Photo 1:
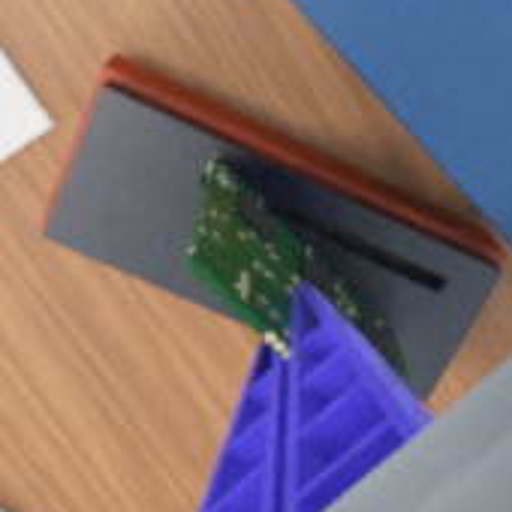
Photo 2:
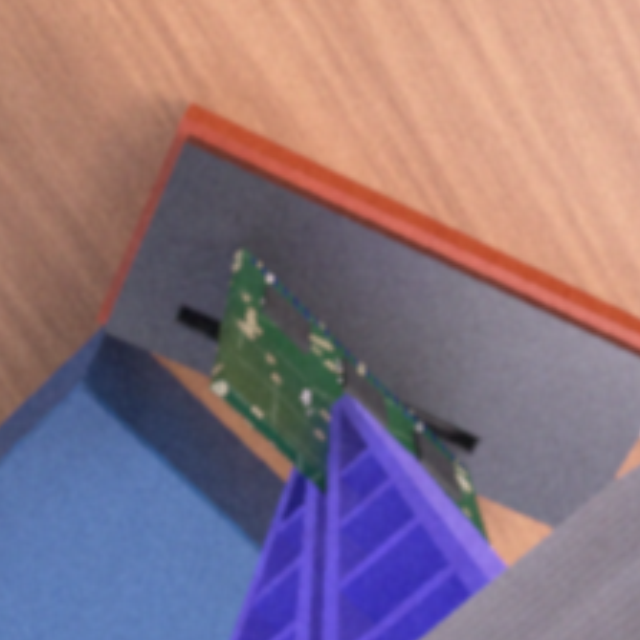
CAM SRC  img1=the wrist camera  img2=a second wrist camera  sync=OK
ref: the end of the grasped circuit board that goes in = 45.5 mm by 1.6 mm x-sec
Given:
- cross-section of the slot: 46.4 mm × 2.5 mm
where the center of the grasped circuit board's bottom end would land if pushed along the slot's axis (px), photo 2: (355, 362)
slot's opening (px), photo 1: (326, 232)
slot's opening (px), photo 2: (330, 381)
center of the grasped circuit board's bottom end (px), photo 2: (355, 365)
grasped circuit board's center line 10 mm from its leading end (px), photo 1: (307, 269)

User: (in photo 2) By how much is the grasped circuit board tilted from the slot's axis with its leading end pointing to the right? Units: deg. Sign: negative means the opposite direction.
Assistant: 0

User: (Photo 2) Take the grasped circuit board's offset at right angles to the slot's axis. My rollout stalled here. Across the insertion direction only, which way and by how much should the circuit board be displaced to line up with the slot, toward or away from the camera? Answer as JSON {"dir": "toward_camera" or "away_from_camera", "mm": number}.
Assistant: {"dir": "away_from_camera", "mm": 2.5}
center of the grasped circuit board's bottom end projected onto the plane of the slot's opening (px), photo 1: (305, 248)

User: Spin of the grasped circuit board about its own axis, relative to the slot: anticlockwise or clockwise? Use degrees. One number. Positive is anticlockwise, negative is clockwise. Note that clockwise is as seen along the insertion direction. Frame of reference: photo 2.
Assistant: -20
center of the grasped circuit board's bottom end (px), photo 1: (305, 250)
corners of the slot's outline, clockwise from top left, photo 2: (182, 306), (477, 438), (469, 453), (175, 321)
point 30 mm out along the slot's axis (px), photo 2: (335, 465)
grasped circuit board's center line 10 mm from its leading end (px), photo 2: (358, 389)
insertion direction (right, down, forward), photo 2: [-0.02, -0.39, 0.92]
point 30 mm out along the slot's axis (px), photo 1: (336, 294)

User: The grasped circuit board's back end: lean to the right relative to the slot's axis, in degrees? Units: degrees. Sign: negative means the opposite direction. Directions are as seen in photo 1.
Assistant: 0
